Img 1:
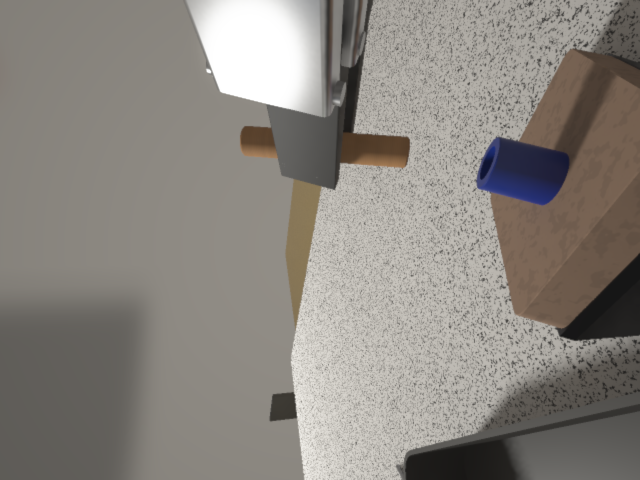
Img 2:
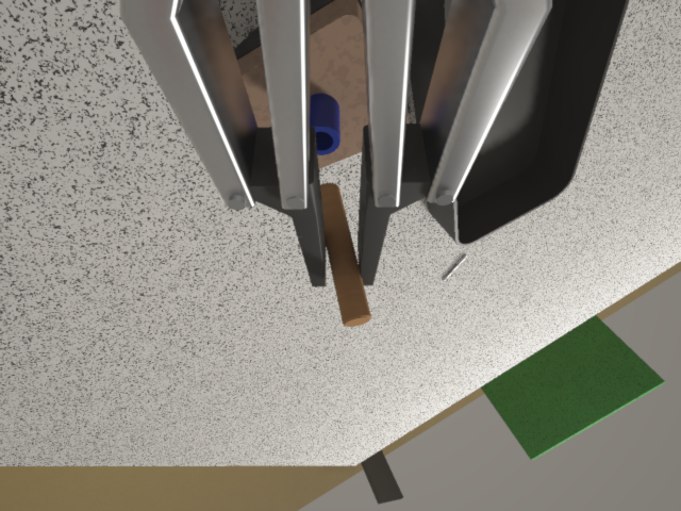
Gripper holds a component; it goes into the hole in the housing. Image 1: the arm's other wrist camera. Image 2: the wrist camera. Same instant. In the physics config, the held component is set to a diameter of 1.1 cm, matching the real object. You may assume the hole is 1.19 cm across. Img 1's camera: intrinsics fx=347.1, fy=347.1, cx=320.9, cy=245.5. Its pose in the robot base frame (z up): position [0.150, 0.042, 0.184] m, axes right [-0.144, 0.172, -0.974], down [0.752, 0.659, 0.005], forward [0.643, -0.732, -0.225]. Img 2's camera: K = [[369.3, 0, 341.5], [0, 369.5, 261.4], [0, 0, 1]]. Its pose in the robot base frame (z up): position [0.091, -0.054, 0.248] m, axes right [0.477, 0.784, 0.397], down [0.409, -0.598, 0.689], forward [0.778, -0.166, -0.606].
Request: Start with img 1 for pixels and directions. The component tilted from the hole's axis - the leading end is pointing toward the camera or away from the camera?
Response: Away
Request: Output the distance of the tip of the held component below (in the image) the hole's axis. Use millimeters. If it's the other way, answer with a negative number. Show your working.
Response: Leading end at [407, 152], hole at [487, 163]
Gap along the axis ≈ 27.5 mm
Pushed straight in, it lands at [484, 172]
Its miss has a component of 9.4 px down in the image
Scale that way ≈ 3.02 px/mm
Offset = 9.4 / 3.02 = 3.1 mm
=> 3.1
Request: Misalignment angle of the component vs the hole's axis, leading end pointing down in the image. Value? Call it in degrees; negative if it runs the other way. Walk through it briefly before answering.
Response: Leading end at [407, 152]
50 mm back along its center line: [272, 143]
If it were straight, that would be at [277, 119]
The difference has a component of 23.4 px down in the image
At about 2.77 px/mm, that's 23.4 / 2.77 = 8.4 mm
Its tail end leans asin(8.4 / 50) = 10° that way, so its leading end points up in the image
=> -10
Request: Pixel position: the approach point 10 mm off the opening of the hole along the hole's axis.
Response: [458, 156]
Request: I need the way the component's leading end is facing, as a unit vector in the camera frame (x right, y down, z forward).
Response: [0.99, 0.10, -0.09]
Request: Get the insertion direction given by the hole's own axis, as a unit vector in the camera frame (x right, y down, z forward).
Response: [0.95, 0.28, -0.11]
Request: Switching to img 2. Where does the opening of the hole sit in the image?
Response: [320, 141]
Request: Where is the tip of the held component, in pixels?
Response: [326, 189]
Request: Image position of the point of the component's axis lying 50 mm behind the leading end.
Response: [351, 295]
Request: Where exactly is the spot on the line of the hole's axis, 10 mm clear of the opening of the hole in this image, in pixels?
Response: [320, 157]
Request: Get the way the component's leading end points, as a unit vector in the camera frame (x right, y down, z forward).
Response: [-0.20, -0.88, 0.43]
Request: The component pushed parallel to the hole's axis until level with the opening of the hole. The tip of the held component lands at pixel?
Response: [326, 143]
